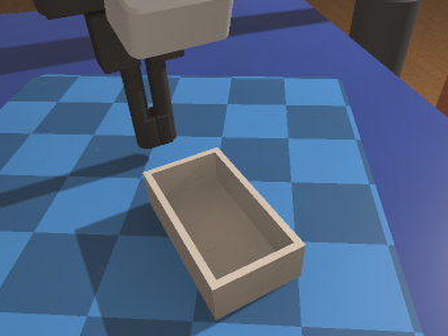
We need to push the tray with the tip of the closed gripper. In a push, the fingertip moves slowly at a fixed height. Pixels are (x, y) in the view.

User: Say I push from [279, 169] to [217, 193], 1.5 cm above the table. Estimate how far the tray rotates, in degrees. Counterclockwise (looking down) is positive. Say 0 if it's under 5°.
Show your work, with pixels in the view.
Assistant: In the view, it goes mostly left.
The center of mass is at [217, 224]. Projected to the push's height, it's at [216, 218].
The push's line passes above the center of mass.
Pushing left, above the center of mass, turns it counterclockwise.
Answer: 27
